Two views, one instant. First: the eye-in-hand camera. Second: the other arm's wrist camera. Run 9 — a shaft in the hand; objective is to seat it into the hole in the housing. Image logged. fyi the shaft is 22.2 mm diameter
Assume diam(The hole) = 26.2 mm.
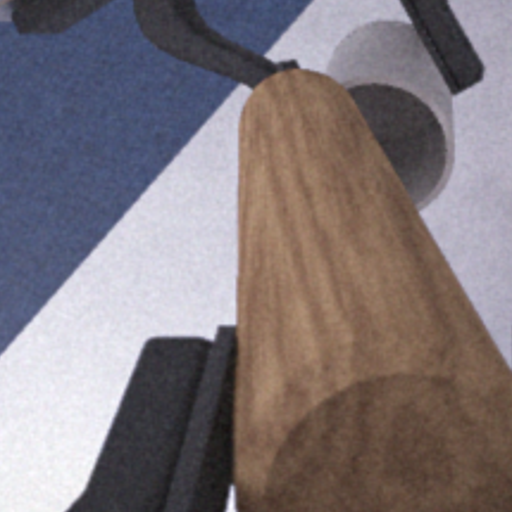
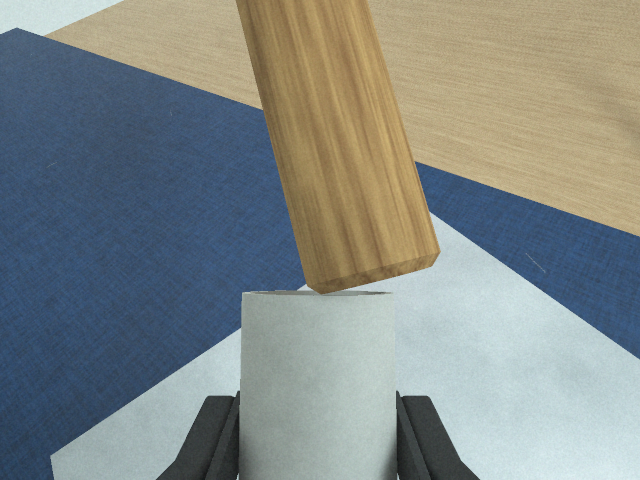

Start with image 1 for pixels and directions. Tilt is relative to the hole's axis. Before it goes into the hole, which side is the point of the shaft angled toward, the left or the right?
It's angled toward the left.

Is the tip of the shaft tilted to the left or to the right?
The tip is tilted to the left.

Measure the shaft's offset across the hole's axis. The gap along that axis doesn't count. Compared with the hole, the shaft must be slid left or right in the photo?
Right

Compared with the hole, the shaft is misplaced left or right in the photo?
Left

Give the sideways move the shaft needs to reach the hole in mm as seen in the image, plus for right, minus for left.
+15 mm

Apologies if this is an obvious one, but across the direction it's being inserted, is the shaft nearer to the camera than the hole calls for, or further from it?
nearer

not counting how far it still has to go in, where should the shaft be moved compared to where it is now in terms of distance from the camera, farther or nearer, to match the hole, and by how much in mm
farther, 1 mm

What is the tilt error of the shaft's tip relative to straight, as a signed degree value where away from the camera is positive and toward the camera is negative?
+10.1°

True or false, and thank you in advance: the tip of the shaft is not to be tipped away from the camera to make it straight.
True

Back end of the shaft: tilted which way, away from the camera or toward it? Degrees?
Toward the camera, 10.1°
